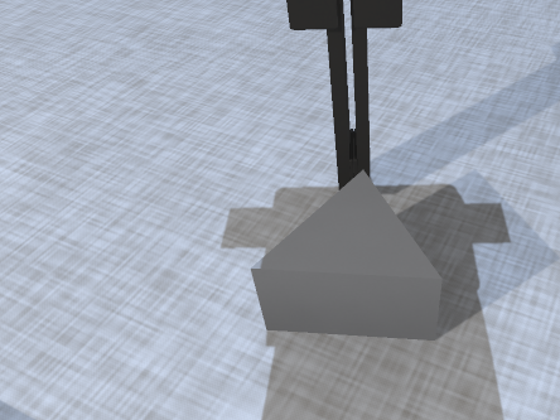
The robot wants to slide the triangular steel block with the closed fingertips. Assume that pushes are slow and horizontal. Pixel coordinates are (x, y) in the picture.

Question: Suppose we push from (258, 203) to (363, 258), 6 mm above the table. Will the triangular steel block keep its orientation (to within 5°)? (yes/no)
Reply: no
